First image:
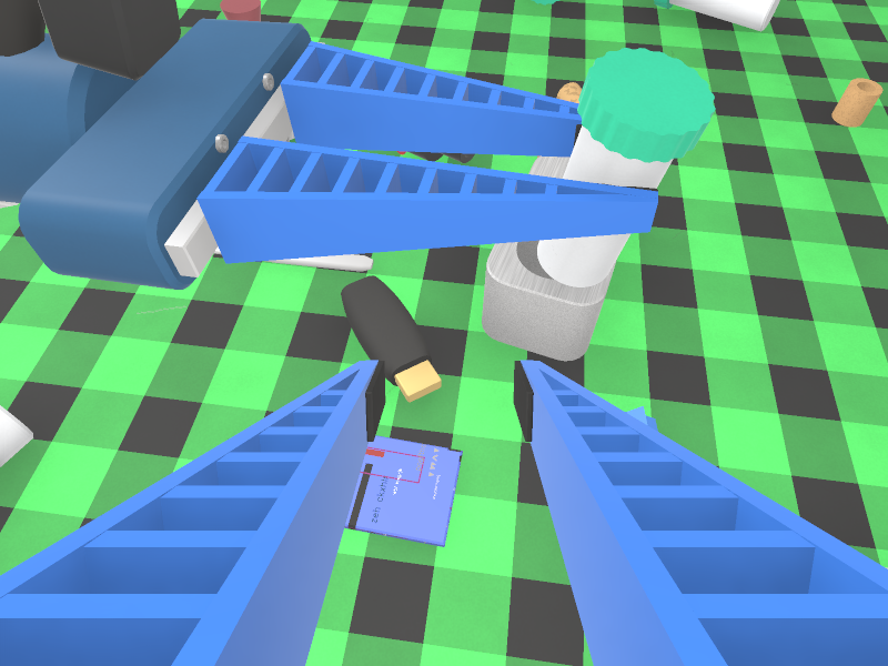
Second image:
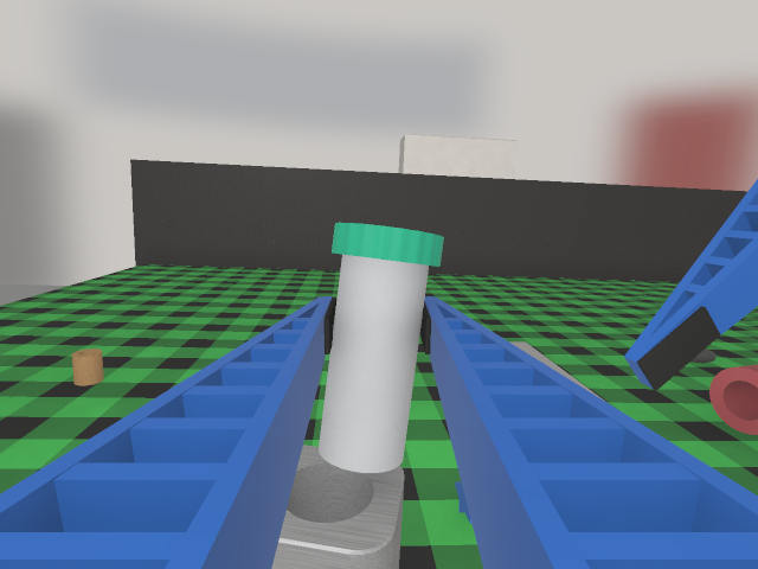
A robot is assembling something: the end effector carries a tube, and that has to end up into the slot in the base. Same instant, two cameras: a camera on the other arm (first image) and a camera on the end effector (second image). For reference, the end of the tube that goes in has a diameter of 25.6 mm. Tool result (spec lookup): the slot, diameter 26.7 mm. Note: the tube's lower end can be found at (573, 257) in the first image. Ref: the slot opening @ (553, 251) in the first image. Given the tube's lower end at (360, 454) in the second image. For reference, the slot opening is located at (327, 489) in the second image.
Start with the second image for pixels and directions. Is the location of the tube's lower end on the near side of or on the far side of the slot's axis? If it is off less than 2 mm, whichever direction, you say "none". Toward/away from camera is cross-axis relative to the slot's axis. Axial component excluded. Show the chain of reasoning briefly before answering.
The second image: tip at (360, 454), slot at (327, 489)
The first image: tip at (573, 257), slot at (553, 251)
Let g be the gap along the axis, d the offset away from the second image's camera, and s the offset to the right in the second image
s ≈ 9.3 mm
In the second image it looks 9.3 mm out along the axis: 0.82 g + 0.58 d - 0.02 s = 9.3
In the first image it looks 6.9 mm across the axis (right is positive): 1.0 d + 0.1 s = 6.9
Solving: g = 7.3 mm, d = 6.0 mm
Answer: Far side
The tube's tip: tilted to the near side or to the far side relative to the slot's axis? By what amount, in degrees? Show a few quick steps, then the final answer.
If it were straight, the tube would be seen about 59° from end-on
It's seen about 65° from end-on
Its rear end leans 65 - 59 = 6° to the far side, so its tip points to the near side
Answer: 6° to the near side
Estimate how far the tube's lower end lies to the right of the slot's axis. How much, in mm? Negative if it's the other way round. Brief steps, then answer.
Tip at (360, 454), slot at (327, 489)
Gap along the axis ≈ 7.4 mm
Pushed straight in, it lands at (359, 477)
Its miss has a component of 31.4 px right
Scale that way ≈ 3.39 px/mm
Offset = 31.4 / 3.39 = 9.3 mm
Answer: 9.3
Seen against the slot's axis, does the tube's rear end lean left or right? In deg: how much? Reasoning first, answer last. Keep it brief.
Tip at (360, 454)
50 mm back along its center line: (381, 289)
If it were straight, that would be at (367, 291)
The difference has a component of 15.5 px right
At about 3.47 px/mm, that's 15.5 / 3.47 = 4.5 mm
Its rear end leans asin(4.5 / 50) = 5° that way, so its tip points left
Answer: 5° right
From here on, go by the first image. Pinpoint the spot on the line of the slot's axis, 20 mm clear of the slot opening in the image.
(562, 209)
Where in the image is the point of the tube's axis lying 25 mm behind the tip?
(596, 207)
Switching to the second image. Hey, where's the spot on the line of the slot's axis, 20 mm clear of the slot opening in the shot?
(329, 425)
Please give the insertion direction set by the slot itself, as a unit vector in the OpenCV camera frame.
[-0.04, 0.98, 0.17]
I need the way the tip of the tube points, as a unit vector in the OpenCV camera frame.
[-0.13, 0.99, 0.05]
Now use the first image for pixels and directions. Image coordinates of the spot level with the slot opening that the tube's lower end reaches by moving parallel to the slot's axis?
(569, 272)
